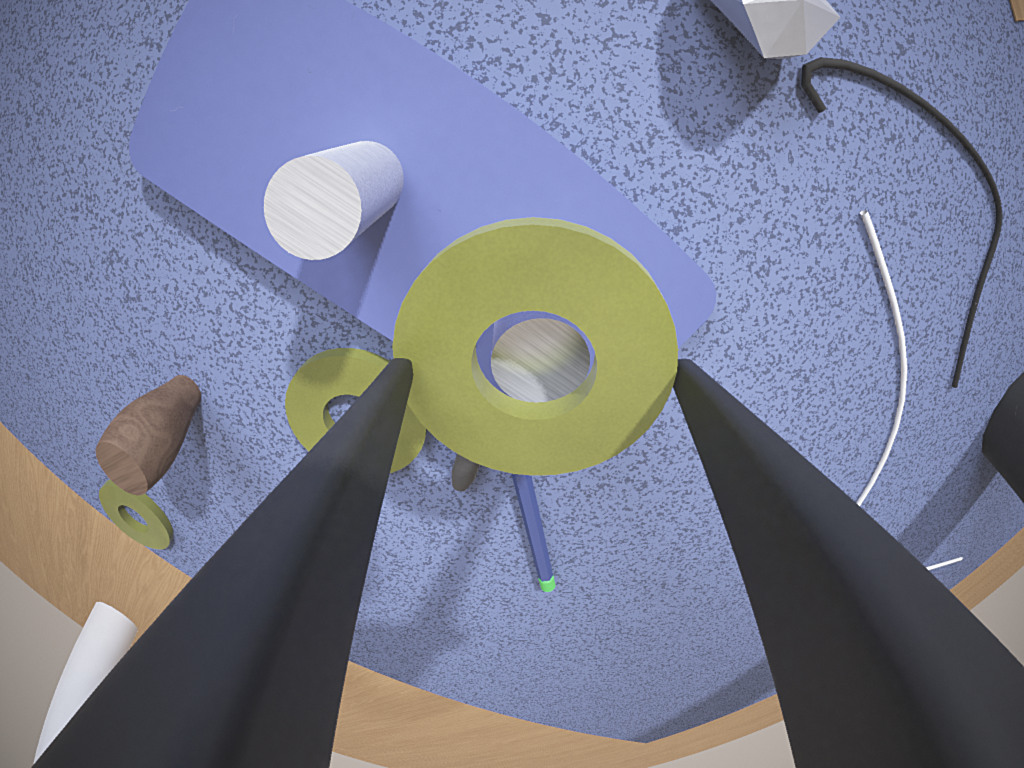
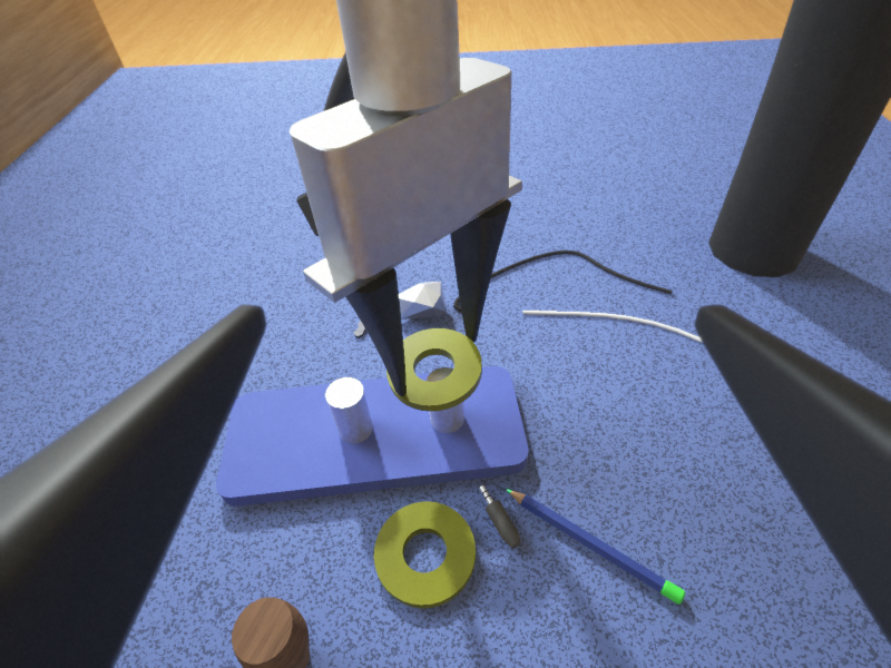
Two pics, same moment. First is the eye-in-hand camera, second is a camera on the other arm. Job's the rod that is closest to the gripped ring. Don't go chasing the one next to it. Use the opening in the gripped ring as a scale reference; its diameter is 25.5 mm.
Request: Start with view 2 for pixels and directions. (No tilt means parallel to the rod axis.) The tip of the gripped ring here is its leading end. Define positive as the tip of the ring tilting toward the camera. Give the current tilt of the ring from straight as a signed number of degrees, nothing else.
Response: -3
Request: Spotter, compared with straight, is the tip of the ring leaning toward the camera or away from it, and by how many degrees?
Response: Away from the camera, 3°
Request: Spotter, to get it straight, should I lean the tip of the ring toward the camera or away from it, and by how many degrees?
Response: Toward the camera, 3°
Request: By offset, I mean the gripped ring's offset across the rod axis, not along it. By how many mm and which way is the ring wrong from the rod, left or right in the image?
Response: 5.3 mm left
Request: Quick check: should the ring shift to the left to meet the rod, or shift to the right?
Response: It should shift to the right.
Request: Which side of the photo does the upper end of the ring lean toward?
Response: The left.
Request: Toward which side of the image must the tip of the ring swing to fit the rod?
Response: Left
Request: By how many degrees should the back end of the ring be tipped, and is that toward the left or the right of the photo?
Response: 4°, toward the right.
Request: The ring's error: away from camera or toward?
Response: Away from the camera.
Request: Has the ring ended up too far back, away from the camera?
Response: Yes
